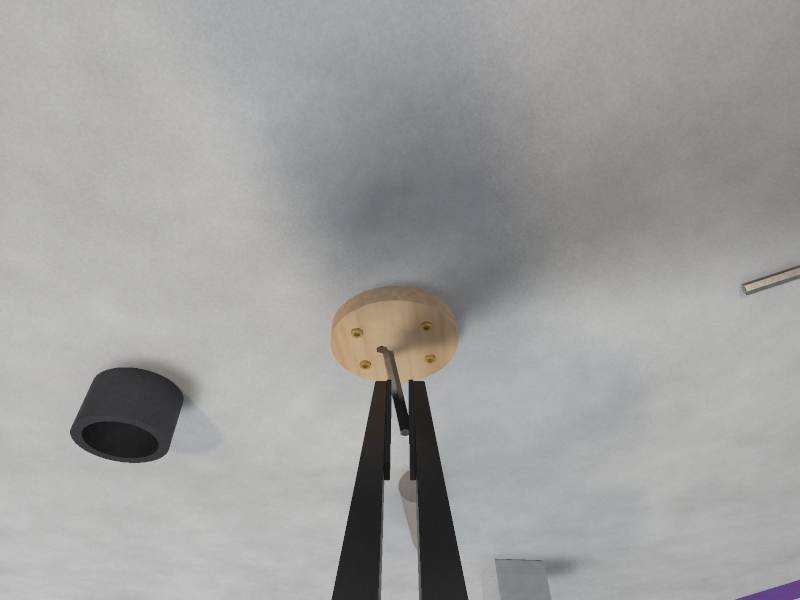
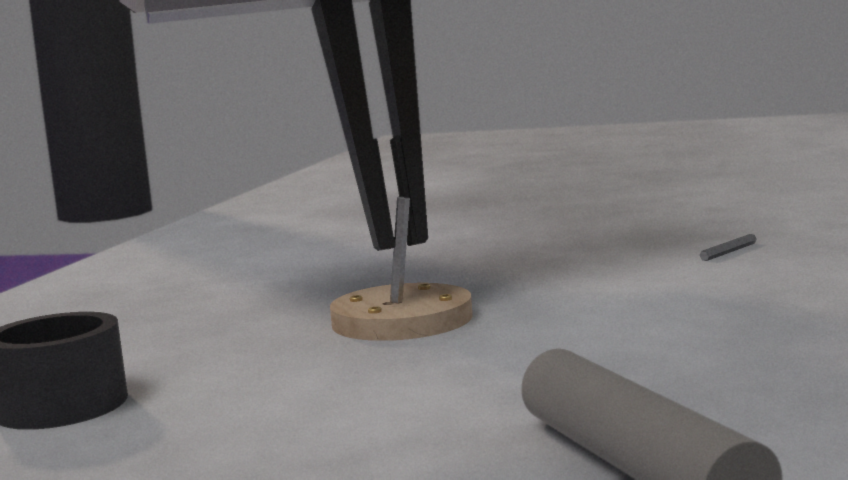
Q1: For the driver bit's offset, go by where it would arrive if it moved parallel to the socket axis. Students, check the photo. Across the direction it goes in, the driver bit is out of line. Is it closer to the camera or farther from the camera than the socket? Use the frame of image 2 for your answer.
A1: Closer

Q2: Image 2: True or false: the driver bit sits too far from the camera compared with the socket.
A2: False

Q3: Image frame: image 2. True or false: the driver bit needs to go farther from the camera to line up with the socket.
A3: True

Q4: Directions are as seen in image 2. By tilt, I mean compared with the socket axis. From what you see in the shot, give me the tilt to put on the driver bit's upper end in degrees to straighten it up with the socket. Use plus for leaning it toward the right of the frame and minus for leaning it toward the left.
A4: -9°

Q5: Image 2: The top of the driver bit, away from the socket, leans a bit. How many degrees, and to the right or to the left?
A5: 9° to the right

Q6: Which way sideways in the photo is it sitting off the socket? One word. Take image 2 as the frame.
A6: right

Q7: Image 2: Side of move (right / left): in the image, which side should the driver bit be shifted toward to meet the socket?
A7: Left

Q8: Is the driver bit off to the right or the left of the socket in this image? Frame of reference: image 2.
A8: The right

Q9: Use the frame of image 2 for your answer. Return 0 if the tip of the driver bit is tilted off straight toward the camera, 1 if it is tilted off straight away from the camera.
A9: 0

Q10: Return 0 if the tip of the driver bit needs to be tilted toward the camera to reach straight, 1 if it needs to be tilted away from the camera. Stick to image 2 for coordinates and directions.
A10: 1
